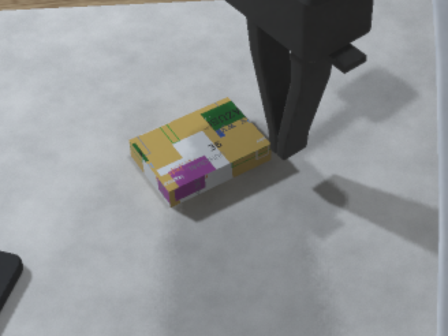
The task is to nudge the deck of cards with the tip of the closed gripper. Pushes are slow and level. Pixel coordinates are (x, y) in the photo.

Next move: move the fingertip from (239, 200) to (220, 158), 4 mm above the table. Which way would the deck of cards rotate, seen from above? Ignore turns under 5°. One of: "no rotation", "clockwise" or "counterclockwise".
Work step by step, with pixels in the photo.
In the photo, it goes mostly up.
The center of mass is at (200, 150).
The push's line passes right of the center of mass.
Pushing up, right of the center of mass, turns it counterclockwise.
Answer: counterclockwise
